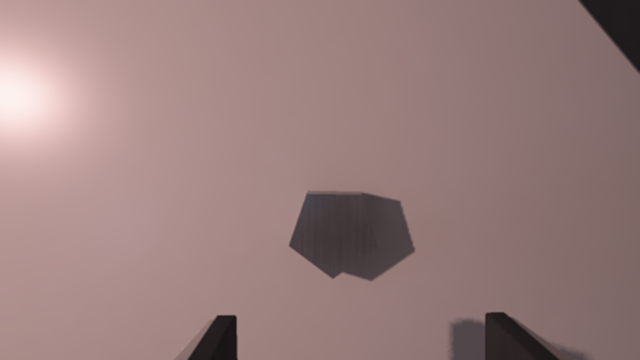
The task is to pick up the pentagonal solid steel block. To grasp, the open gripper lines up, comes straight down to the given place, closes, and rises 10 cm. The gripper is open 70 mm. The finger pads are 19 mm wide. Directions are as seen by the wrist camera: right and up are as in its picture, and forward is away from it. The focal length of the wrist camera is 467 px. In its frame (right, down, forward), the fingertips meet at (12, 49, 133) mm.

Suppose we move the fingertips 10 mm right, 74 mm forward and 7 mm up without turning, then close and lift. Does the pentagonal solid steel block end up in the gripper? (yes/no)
no

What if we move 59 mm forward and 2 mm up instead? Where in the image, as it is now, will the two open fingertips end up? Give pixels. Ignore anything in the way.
(263, 293) and (433, 291)

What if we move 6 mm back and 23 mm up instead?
(234, 274) and (491, 271)

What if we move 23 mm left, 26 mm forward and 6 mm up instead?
(183, 304) and (388, 302)
